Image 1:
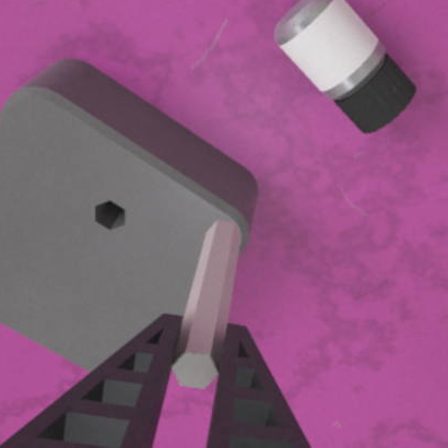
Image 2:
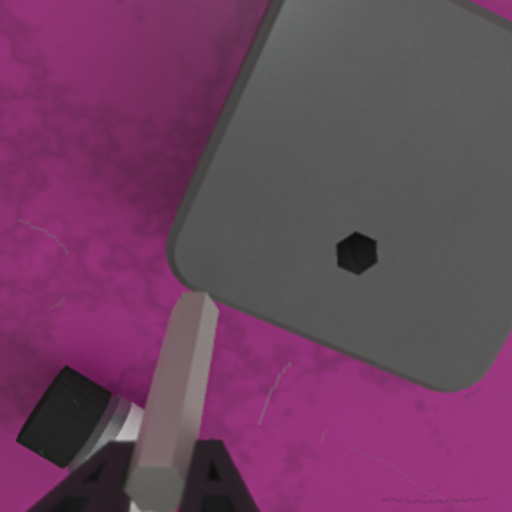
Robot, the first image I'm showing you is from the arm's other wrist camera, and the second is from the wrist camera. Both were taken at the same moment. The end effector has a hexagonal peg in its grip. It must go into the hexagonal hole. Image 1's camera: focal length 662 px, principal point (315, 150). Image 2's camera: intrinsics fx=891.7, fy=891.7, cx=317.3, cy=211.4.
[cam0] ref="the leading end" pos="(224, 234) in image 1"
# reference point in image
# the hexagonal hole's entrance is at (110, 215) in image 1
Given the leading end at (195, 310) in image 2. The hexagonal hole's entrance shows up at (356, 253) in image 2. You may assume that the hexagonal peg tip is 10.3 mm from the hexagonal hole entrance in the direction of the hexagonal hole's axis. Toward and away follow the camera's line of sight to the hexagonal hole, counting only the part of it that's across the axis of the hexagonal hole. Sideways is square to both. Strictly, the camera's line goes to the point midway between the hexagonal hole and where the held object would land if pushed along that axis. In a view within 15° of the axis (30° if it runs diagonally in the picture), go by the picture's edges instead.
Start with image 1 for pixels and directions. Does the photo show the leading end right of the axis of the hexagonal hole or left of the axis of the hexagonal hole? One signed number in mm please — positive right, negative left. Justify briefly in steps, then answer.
Leading end at (224, 234), hexagonal hole at (110, 215)
Gap along the axis ≈ 10.3 mm
Pushed straight in, it lands at (229, 214)
Its miss has a component of 108.8 px right
Scale that way ≈ 3.76 px/mm
Offset = 108.8 / 3.76 = 28.9 mm
Final answer: 28.9

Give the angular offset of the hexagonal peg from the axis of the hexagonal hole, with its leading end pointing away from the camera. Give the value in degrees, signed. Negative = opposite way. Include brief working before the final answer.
If it were straight, the hexagonal peg would be seen about 32° from end-on
It's seen about 28° from end-on
Its back end leans 32 - 28 = 4° toward the camera, so its leading end points away from the camera
Final answer: 4

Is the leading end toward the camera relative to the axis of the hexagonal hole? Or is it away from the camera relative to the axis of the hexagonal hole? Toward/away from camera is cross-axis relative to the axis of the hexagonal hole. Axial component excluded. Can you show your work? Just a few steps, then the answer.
Image 1: leading end at (224, 234), hexagonal hole at (110, 215)
Image 2: leading end at (195, 310), hexagonal hole at (356, 253)
Let g be the gap along the axis, d the offset away from image 1's camera, and s the offset to the right in image 1
s ≈ 28.9 mm
In image 1 it looks -9.4 mm out along the axis: 0.56 g + 0.82 d - 0.11 s = -9.4
In image 2 it looks 0.1 mm out along the axis: 0.33 g - 0.79 d - 0.51 s = 0.1
Solving: g = 10.2 mm, d = -14.5 mm
Final answer: Toward

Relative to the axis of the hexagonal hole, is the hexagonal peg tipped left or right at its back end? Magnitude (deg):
1° right

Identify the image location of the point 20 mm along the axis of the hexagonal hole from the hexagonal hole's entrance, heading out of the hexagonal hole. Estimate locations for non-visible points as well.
(85, 256)

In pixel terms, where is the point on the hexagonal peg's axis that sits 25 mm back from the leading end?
(212, 286)

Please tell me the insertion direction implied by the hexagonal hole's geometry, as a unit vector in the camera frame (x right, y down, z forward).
[0.02, -0.40, 0.91]

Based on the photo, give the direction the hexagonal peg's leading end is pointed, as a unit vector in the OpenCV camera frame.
[-0.03, -0.34, 0.94]

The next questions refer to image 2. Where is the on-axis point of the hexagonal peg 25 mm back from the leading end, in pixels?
(180, 378)

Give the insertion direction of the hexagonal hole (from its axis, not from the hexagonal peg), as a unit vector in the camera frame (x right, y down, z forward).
[-0.07, -0.27, 0.96]

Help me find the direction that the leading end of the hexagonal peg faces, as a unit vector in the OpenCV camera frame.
[-0.03, -0.34, 0.94]

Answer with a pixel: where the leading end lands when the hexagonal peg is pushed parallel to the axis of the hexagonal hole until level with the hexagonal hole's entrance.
(198, 291)
